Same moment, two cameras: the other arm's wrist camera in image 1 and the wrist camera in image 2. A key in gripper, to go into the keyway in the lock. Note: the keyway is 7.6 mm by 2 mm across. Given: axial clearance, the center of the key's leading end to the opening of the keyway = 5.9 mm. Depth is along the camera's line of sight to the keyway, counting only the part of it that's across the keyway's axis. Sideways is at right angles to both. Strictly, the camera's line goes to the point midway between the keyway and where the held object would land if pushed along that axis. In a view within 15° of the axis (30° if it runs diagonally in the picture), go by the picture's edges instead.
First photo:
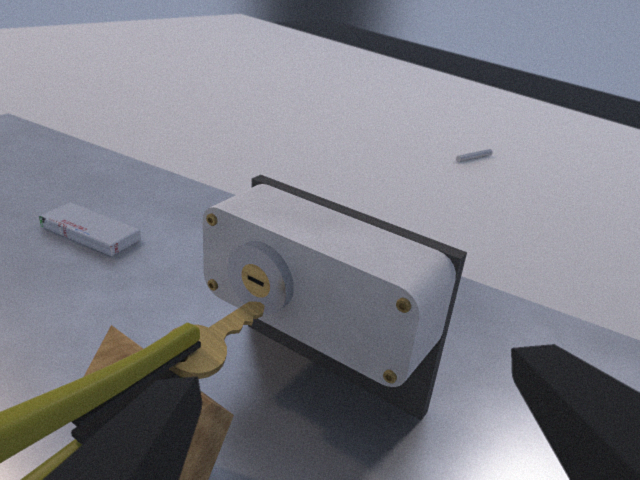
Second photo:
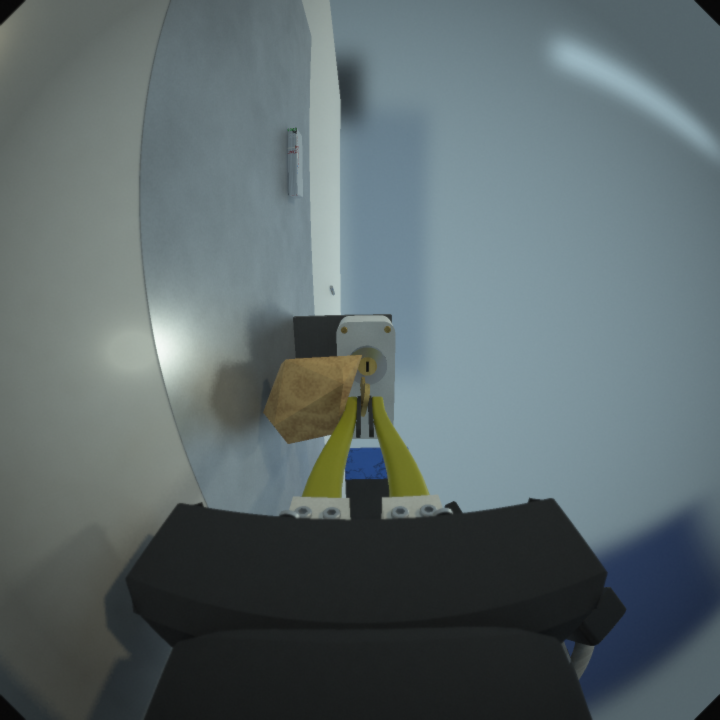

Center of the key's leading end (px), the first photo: (261, 305)
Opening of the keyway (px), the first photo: (255, 280)
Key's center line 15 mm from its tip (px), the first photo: (232, 325)
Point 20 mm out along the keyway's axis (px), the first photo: (216, 306)
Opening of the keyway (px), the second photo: (367, 366)
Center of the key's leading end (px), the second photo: (362, 380)
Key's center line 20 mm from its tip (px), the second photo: (363, 391)
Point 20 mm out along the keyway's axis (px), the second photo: (367, 376)
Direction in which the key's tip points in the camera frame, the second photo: [-0.03, -0.29, 0.96]
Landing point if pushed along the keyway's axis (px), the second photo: (362, 377)
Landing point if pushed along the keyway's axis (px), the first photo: (272, 297)

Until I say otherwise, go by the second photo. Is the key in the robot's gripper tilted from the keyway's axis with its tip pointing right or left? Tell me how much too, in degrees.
2.2° left

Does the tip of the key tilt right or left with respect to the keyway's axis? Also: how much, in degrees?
2.2° left

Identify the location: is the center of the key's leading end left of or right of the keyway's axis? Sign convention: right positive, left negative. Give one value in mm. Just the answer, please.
-3.8

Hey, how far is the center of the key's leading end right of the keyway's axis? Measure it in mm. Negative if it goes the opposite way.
-3.8

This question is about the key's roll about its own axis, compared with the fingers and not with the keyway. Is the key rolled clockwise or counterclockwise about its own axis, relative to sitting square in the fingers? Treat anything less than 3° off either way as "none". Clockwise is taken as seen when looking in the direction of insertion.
Clockwise

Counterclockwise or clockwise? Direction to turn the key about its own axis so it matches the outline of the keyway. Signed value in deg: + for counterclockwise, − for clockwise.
12.3

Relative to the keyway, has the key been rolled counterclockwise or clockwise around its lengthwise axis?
Clockwise

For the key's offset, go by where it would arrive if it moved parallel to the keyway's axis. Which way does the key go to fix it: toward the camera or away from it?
Toward the camera, 7.9 mm.

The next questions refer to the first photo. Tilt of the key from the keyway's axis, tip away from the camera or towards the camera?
Away
